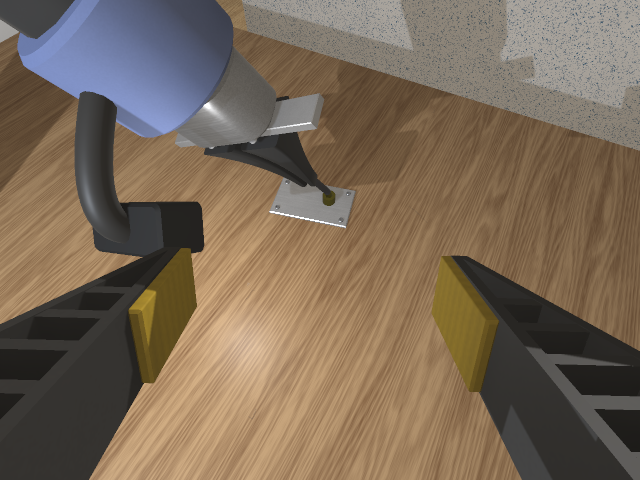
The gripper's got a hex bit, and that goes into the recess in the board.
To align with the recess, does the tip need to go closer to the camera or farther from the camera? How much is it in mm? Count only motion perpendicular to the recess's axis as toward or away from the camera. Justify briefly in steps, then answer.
Tip at [328, 192], recess at [328, 195]
Gap along the axis ≈ 4.3 mm
Pushed straight in, it lands at [328, 195]
Its miss has a component of 0.6 px closer to the camera
Scale that way ≈ 0.94 px/mm
Offset = 0.6 / 0.94 = 0.6 mm
So: 0.6 mm farther
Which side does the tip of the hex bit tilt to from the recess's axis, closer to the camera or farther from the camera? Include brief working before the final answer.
Tip at [328, 192]
10 mm back along its center line: [322, 187]
If it were straight, that would be at [328, 184]
The difference has a component of 1.7 px closer to the camera
At about 0.96 px/mm, that's 1.7 / 0.96 = 1.8 mm
Its top leans asin(1.8 / 10) = 10° that way, so its tip points farther from the camera
So: farther
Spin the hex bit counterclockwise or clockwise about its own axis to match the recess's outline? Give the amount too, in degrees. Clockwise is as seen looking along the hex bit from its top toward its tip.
Hard to tell from this view: somewhere between 23 degrees clockwise and 22 degrees counterclockwise. I'd look again from closer, or from another side.
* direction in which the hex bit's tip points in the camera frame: [0.51, 0.31, 0.80]
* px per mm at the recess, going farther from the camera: 0.9
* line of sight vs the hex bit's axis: 40 degrees
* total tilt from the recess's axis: 32 degrees
